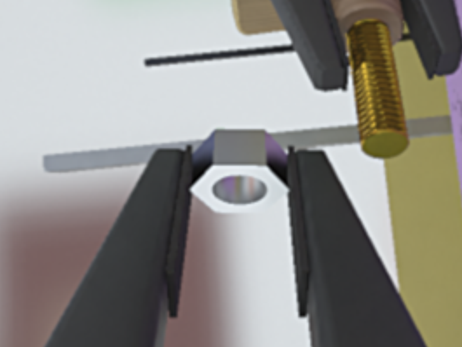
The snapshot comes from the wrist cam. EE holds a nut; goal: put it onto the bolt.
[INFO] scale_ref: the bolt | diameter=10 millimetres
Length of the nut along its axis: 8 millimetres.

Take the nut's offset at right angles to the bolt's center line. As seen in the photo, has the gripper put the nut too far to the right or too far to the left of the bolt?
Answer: It has put it too far to the left.
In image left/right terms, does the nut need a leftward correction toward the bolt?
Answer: No
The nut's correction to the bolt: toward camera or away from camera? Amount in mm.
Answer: Away from camera, 3.8 mm.
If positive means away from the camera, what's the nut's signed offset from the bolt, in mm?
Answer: -3.8 mm
